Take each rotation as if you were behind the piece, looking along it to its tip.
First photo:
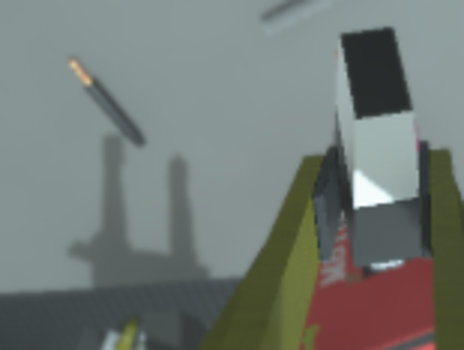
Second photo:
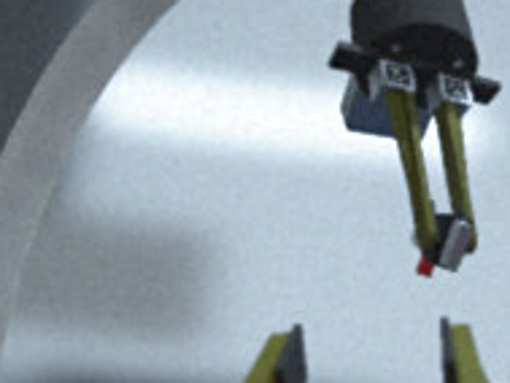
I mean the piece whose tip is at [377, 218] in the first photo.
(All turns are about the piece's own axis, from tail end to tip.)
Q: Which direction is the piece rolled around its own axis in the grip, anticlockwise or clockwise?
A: anticlockwise
